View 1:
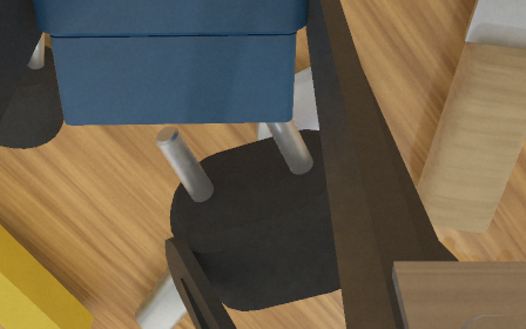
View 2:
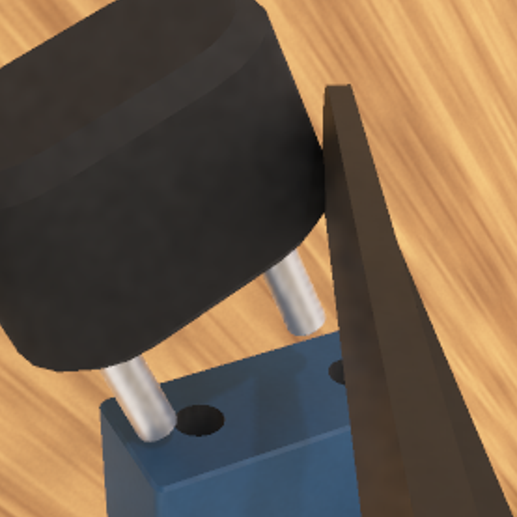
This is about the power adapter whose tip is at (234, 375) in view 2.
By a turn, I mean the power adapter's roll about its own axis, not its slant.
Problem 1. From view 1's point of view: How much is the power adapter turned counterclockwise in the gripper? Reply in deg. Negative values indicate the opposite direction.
-29.5
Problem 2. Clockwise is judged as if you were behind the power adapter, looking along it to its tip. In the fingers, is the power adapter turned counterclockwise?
yes
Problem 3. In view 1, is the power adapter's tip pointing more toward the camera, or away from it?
toward
